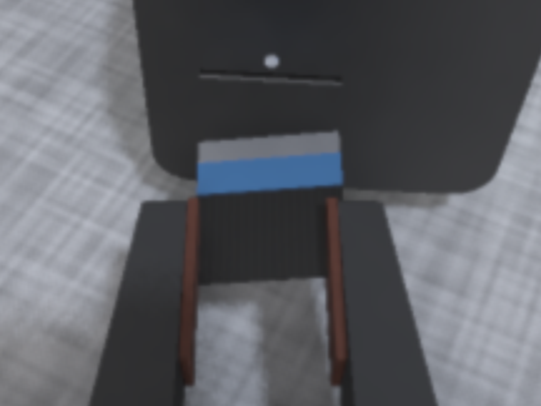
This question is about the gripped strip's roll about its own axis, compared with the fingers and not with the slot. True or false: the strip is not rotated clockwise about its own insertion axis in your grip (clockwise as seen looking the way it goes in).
True
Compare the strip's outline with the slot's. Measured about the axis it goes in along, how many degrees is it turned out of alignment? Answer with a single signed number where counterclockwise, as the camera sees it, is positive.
+8 degrees
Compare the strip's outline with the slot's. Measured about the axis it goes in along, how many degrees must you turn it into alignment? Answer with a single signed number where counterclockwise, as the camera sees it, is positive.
-8 degrees
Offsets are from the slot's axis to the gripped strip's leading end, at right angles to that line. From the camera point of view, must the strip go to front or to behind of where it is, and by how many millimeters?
To front, 3.6 mm
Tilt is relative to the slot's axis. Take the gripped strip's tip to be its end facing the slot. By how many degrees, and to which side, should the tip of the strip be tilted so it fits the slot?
3° to the right
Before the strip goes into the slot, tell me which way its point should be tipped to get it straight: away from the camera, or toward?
Away
